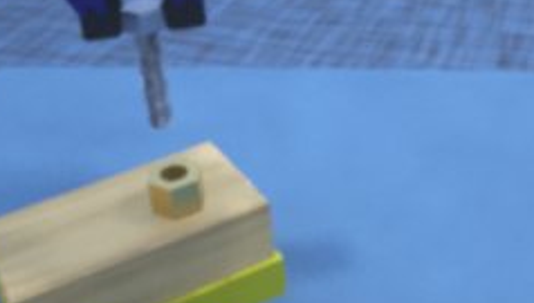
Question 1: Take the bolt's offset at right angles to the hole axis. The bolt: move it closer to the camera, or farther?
Farther
